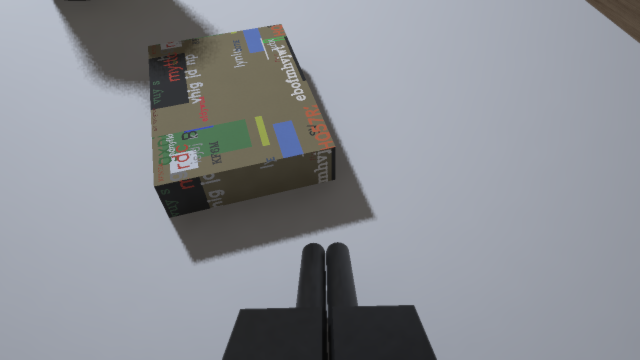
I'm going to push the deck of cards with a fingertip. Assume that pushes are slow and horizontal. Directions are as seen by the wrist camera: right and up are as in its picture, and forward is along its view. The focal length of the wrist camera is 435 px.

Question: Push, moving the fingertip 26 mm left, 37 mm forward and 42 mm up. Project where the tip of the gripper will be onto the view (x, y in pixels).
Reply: [259, 152]

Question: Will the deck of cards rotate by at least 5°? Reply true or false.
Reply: false
